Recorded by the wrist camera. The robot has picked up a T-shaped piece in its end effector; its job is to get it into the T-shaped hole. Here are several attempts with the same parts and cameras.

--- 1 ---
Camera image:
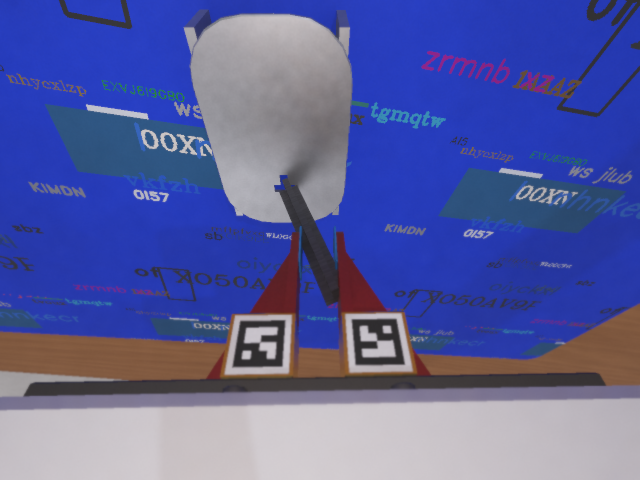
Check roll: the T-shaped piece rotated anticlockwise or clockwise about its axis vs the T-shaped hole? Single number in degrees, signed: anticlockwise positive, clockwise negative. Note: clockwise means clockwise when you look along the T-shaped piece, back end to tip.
+11
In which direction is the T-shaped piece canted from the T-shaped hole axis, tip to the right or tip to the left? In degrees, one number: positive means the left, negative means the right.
+19
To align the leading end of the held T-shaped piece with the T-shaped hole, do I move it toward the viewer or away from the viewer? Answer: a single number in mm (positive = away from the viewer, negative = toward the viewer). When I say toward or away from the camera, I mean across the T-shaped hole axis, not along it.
+0.2
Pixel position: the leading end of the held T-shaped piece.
(287, 186)

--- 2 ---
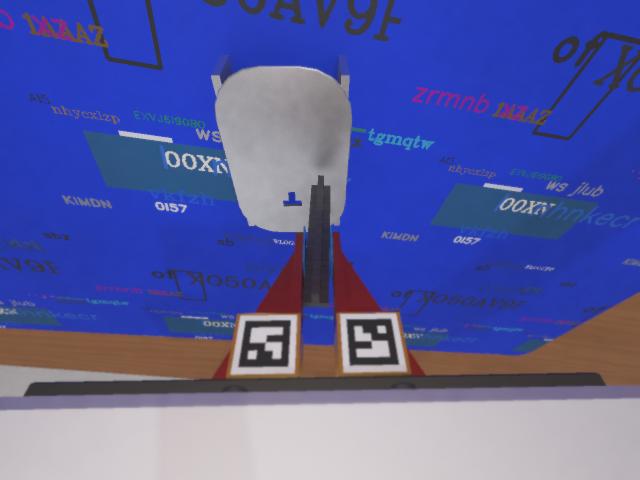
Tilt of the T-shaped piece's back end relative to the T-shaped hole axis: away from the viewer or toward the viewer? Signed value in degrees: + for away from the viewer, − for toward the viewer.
0
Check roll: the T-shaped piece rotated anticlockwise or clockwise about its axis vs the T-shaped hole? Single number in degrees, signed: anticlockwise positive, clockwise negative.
0
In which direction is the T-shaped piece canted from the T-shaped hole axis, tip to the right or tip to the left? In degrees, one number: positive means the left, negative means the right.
-2
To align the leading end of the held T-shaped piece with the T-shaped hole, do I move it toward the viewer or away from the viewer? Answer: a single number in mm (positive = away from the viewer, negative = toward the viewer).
+17.8
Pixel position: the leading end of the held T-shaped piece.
(321, 183)

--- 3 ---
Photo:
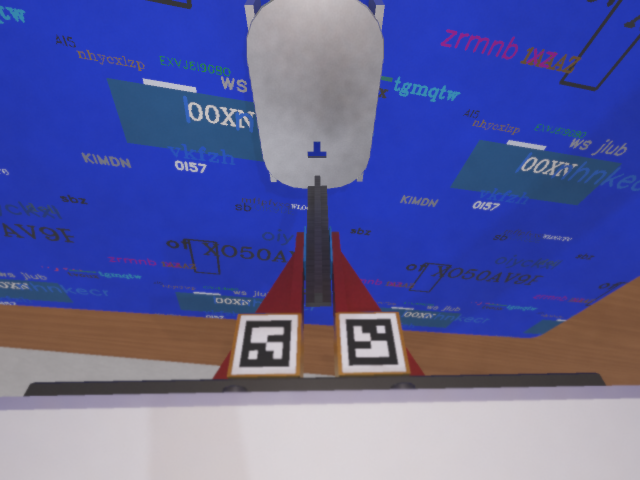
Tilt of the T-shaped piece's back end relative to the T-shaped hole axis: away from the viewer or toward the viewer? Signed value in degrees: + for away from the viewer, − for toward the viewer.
0
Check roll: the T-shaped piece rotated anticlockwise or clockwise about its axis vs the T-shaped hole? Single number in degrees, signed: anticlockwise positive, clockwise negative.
0
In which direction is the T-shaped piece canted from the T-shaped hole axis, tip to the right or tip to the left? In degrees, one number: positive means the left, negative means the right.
0
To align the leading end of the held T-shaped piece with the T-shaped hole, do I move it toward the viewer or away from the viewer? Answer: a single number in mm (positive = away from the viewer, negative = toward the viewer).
0.0
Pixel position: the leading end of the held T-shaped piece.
(317, 183)

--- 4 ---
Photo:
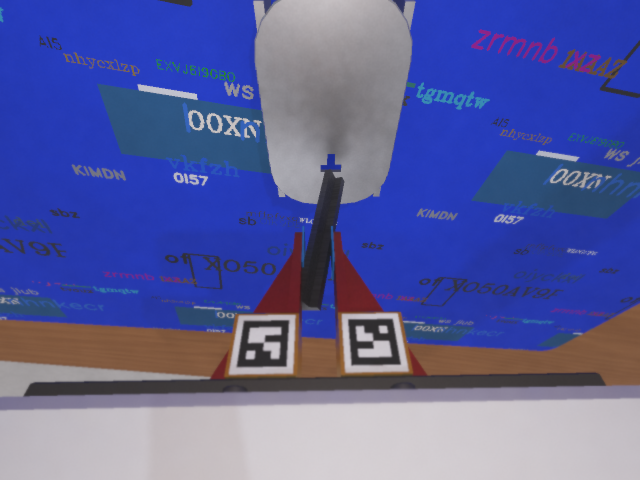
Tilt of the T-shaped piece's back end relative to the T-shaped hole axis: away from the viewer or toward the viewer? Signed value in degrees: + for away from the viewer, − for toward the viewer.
+9
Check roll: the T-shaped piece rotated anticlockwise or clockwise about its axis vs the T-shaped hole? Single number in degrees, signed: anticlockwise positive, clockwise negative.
+24
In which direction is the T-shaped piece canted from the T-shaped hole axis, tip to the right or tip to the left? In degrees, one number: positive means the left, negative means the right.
-12
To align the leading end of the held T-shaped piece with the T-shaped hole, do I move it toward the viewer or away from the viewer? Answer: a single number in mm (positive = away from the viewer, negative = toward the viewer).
0.0
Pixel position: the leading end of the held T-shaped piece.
(331, 176)

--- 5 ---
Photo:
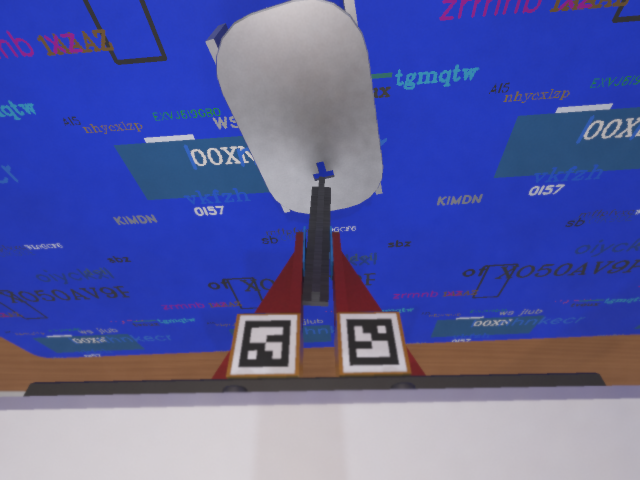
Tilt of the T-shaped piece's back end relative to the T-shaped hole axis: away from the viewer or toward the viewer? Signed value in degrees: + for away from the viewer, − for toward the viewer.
+1
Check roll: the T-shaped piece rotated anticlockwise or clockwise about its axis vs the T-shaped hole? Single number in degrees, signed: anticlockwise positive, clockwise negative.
-17
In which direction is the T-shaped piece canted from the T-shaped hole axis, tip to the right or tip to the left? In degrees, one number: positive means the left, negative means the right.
-2
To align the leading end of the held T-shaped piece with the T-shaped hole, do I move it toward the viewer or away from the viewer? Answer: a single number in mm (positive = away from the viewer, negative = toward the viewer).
-2.7
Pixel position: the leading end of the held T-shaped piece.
(321, 184)

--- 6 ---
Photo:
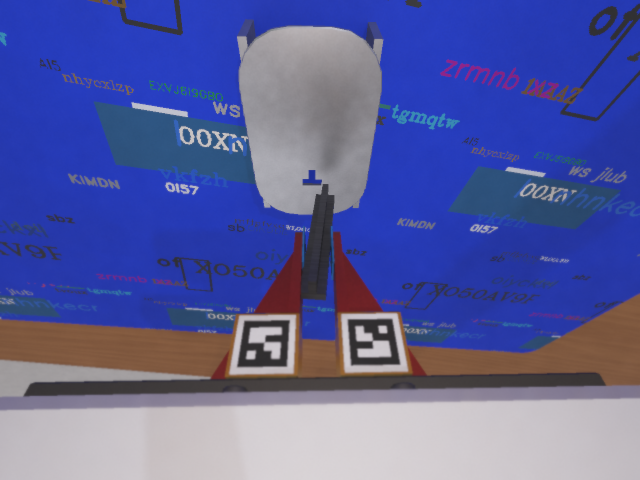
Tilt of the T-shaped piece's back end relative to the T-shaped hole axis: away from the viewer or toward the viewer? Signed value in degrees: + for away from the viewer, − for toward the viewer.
-9
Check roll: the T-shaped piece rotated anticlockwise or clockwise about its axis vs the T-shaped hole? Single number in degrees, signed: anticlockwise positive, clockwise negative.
+1
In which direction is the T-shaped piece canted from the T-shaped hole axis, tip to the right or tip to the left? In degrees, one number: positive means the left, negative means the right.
-5
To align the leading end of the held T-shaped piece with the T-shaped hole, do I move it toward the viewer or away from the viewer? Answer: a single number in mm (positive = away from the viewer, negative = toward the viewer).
+1.4
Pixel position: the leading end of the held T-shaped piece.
(325, 192)

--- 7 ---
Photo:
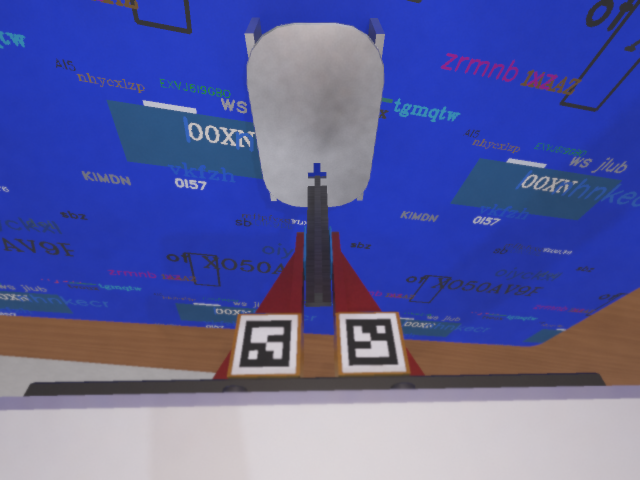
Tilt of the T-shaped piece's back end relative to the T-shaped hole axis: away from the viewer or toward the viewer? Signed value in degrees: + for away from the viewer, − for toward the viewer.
0
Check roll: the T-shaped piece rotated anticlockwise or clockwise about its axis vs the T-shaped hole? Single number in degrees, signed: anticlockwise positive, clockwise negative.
0
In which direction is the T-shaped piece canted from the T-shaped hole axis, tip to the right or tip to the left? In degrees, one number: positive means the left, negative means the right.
0
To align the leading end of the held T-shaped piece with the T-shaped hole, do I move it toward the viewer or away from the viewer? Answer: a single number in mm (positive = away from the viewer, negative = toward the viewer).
+6.5
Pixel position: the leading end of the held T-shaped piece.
(317, 183)

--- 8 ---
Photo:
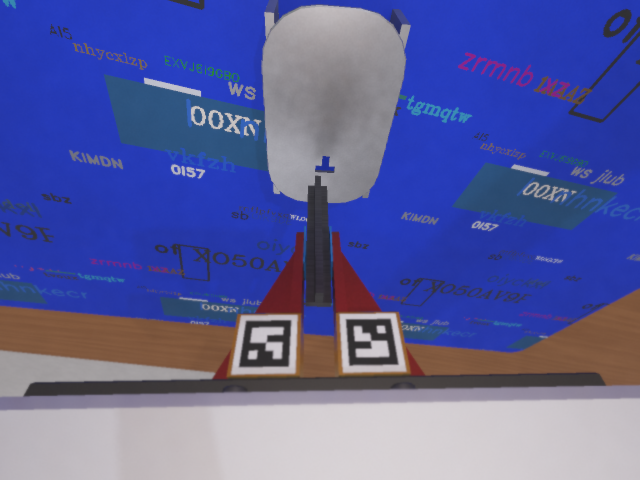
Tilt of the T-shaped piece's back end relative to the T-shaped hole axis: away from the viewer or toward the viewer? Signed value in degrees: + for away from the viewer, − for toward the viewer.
0
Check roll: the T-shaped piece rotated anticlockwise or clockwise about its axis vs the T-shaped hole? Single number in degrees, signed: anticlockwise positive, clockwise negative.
+1
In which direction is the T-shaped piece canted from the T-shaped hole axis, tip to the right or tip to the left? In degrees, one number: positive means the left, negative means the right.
0
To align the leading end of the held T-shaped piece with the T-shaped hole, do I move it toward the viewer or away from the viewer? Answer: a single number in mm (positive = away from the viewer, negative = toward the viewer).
+1.5
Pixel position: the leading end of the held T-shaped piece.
(317, 183)
